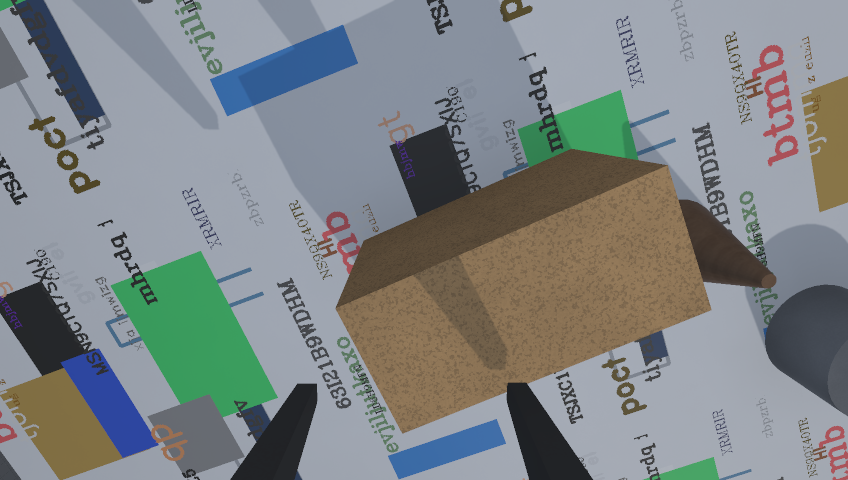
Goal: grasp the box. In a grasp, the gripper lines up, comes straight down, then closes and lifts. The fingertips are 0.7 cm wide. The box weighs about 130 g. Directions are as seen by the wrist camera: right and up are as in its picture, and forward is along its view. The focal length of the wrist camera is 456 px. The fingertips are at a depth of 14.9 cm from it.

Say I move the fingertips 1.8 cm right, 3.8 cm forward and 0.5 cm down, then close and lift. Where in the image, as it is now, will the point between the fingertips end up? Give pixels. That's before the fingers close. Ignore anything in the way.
(459, 372)

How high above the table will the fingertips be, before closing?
6.0 cm

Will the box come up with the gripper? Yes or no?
No

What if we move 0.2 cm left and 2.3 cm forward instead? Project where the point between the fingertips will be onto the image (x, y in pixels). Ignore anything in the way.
(409, 370)

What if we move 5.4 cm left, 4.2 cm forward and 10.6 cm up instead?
(285, 105)

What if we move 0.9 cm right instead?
(441, 390)

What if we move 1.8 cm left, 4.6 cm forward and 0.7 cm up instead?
(372, 339)

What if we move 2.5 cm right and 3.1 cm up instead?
(490, 297)

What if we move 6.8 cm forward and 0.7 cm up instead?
(416, 328)

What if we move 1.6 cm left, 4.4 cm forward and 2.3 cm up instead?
(378, 301)

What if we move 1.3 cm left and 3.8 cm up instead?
(372, 275)
